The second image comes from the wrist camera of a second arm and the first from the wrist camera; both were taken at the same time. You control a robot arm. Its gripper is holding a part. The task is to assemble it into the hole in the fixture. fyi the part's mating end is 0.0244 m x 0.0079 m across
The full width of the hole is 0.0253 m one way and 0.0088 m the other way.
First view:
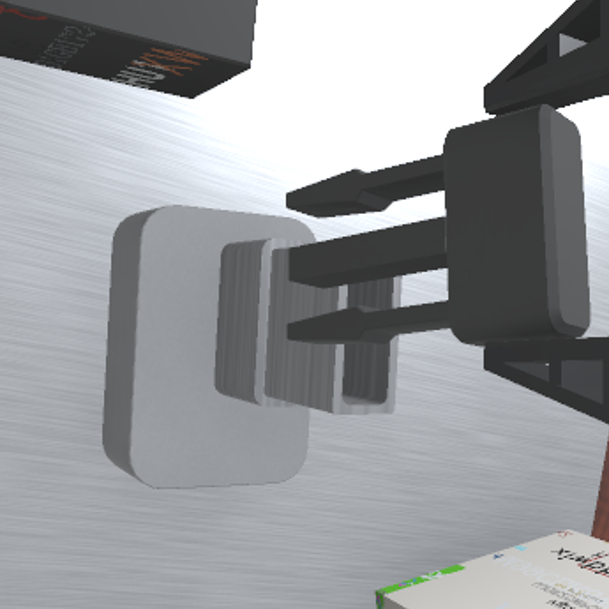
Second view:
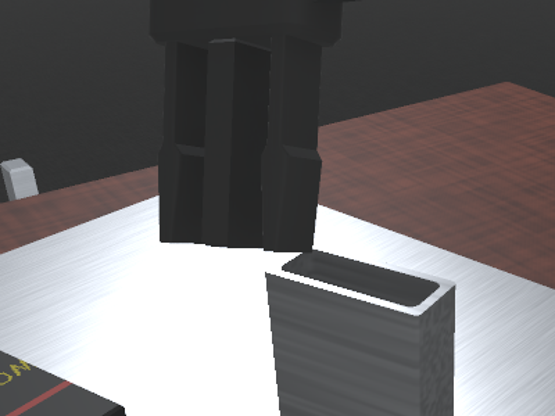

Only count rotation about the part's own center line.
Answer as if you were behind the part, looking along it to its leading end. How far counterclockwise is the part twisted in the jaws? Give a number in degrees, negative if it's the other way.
-3
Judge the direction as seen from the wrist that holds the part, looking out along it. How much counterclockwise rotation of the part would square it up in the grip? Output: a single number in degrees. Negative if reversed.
3
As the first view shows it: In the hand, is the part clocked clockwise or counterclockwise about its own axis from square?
clockwise
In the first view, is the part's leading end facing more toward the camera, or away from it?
away
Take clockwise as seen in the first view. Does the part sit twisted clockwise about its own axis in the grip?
yes
